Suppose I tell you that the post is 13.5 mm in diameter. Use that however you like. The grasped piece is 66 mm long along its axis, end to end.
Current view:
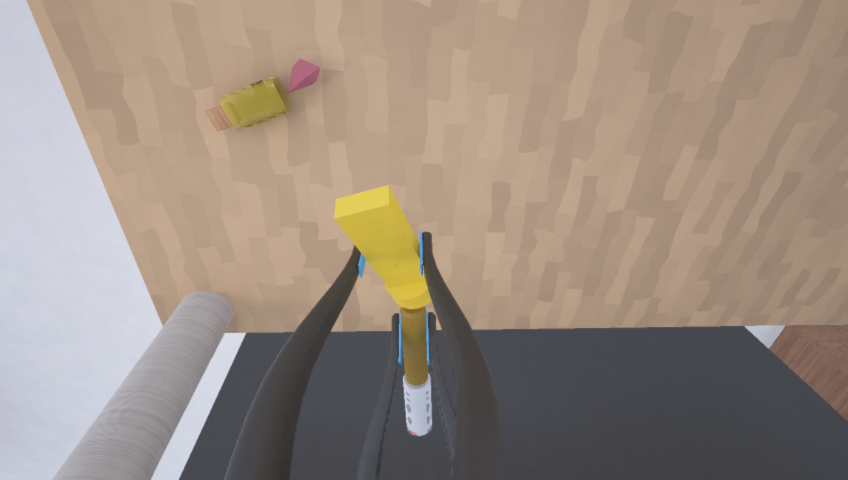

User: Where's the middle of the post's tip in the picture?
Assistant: [412, 307]
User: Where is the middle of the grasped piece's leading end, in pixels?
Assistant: [415, 285]
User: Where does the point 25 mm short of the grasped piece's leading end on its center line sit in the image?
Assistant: [399, 259]
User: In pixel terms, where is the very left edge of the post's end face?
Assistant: [403, 308]
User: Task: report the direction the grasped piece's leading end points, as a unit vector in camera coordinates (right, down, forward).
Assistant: [0.28, 0.55, 0.79]
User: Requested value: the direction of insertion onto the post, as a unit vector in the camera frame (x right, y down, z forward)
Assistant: [0.03, 0.86, 0.51]
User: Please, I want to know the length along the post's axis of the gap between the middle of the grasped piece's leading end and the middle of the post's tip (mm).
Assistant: 15
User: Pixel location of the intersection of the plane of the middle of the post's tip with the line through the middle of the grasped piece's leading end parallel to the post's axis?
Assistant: [416, 309]
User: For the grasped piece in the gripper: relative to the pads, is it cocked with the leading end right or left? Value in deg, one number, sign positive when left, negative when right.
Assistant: -15
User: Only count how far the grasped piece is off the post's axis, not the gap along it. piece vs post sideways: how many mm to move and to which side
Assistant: 2 mm, left
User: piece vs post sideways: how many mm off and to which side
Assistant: 2 mm, right
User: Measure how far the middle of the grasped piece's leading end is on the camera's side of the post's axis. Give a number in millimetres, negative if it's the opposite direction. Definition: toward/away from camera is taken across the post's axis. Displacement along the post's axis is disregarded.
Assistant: 2
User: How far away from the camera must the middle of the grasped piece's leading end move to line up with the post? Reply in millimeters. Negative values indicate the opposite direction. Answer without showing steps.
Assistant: 2
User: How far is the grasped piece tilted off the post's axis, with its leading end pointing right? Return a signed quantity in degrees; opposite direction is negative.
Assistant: 16
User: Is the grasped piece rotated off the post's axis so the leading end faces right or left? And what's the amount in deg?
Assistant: 16 degrees right
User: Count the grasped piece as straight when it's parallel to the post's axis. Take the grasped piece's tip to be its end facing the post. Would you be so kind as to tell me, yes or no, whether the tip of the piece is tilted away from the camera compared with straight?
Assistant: Yes
